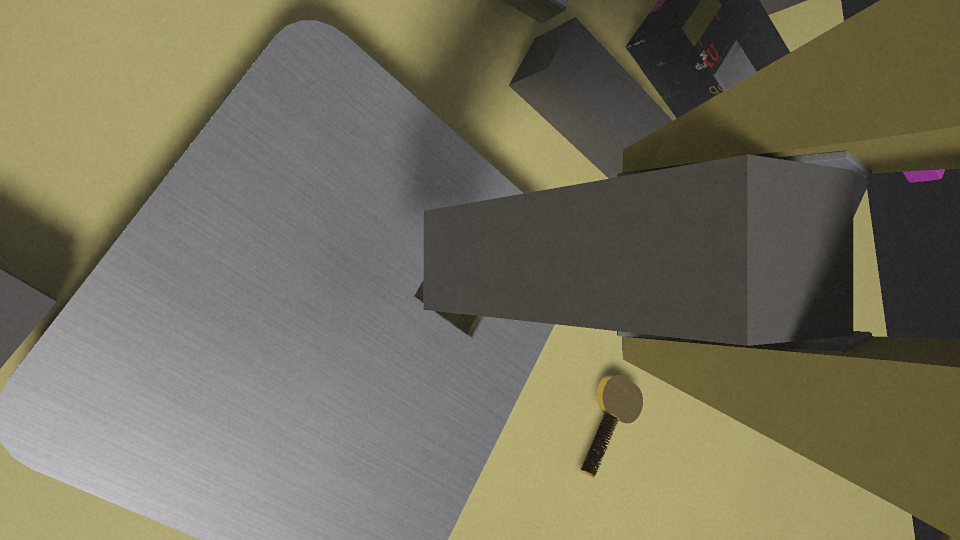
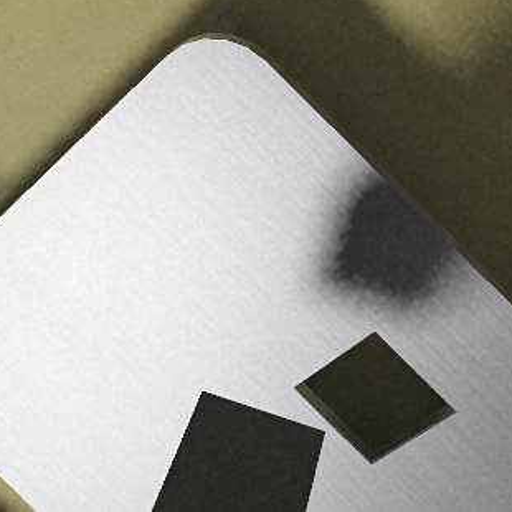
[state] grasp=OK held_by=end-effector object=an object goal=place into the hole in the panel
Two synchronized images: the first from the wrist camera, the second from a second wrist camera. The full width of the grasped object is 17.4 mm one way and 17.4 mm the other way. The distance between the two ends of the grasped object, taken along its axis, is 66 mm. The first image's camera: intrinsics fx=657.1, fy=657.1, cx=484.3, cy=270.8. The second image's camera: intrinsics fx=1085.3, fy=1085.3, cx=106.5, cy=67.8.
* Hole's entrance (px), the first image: (462, 284)
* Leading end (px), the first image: (466, 260)
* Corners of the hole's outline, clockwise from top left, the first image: (452, 231), (506, 273), (472, 337), (414, 296)
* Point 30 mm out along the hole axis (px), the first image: (542, 284)
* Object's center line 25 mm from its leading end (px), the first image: (549, 258)
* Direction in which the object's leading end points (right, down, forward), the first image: [-0.53, 0.00, 0.85]
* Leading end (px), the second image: (251, 458)
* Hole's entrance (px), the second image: (373, 399)
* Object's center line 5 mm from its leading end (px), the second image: (243, 483)
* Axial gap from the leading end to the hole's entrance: 0.027 m
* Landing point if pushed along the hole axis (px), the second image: (285, 348)
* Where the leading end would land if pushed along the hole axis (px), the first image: (402, 264)

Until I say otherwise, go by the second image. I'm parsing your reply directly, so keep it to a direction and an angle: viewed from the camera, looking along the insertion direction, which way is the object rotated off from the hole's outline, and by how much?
counterclockwise 34°

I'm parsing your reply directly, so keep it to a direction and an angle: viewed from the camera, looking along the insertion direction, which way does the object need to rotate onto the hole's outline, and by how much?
clockwise 34°

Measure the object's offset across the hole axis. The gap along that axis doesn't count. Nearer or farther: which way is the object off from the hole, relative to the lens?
Nearer

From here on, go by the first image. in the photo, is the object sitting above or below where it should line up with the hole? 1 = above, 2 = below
1
